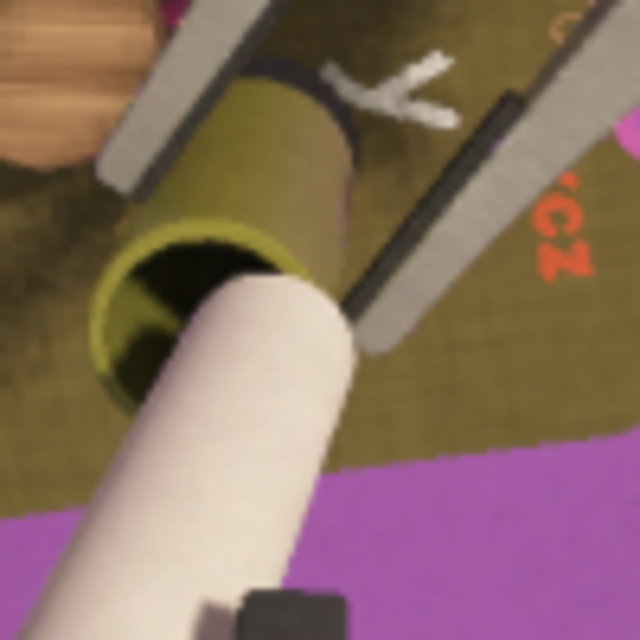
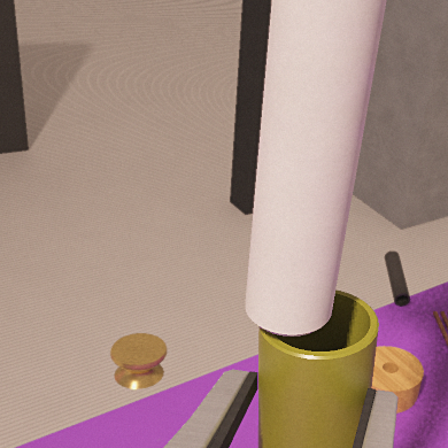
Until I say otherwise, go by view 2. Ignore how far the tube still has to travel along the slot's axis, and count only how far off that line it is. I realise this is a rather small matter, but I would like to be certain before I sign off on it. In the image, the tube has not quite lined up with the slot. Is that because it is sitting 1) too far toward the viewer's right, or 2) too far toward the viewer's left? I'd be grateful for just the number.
2
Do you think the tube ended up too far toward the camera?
Yes
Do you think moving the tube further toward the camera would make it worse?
Yes
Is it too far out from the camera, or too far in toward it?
Too far in toward the camera, 2 mm.
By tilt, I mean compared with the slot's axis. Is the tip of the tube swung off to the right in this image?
No.
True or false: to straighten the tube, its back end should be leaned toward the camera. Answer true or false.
false
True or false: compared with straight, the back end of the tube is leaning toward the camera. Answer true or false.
true
